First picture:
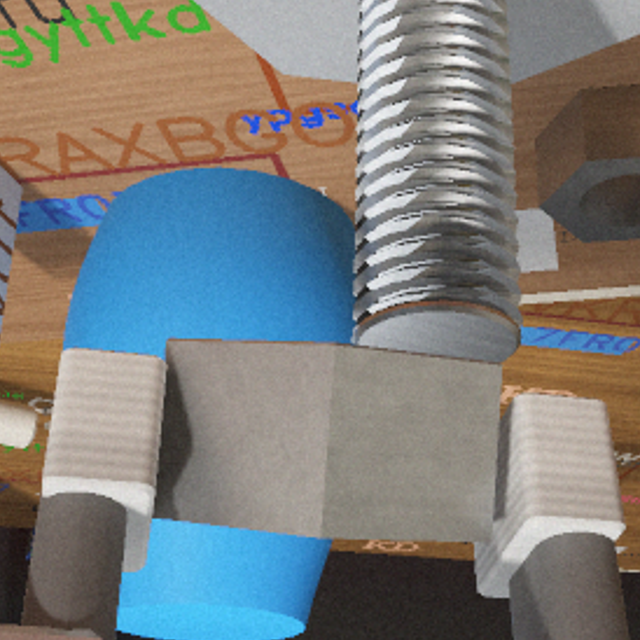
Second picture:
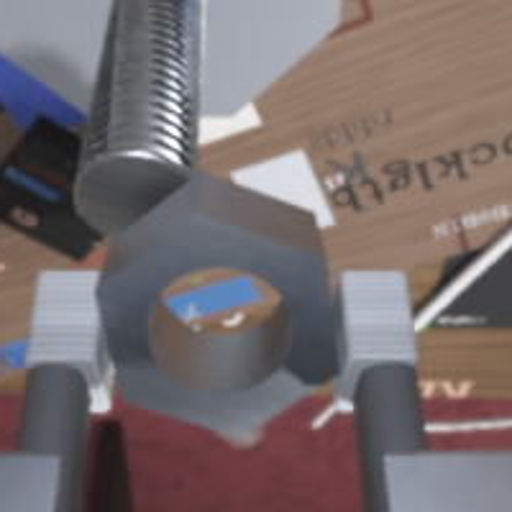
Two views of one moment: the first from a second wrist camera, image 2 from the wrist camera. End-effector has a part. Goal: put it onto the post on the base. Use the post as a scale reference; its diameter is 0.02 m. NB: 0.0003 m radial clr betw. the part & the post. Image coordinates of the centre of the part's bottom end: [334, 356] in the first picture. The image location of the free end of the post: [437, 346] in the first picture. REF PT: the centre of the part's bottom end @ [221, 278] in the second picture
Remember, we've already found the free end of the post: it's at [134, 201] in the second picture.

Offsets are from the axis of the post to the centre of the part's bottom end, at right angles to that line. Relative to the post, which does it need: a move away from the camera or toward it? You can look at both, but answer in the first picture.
away

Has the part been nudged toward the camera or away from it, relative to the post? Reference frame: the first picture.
Toward it

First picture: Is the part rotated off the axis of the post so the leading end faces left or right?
right

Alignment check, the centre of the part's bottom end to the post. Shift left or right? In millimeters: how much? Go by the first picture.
right, 11.1 mm

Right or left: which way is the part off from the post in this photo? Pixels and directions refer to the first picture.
It's off to the left.

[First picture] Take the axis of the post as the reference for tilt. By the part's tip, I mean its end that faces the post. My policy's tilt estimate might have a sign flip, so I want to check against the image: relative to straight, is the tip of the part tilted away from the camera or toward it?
The tip is tilted toward the camera.

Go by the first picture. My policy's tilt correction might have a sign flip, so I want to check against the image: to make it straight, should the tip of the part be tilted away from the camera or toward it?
The tip should be tilted away from the camera.
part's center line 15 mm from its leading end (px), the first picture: [323, 503]
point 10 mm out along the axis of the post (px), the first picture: [438, 428]
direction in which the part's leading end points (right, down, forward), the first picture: [0.07, -0.99, 0.08]
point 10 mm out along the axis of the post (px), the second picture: [129, 245]
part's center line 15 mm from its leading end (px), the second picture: [220, 326]
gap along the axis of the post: 7.1 mm
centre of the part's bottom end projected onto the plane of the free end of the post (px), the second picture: [221, 247]
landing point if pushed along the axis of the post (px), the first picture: [335, 295]
